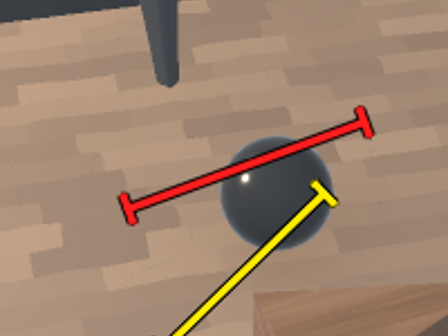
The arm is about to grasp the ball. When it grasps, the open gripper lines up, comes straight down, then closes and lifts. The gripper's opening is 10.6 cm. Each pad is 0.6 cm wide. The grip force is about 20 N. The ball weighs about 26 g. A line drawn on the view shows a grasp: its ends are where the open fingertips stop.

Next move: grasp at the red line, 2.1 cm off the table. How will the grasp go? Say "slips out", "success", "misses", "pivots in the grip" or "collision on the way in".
slips out
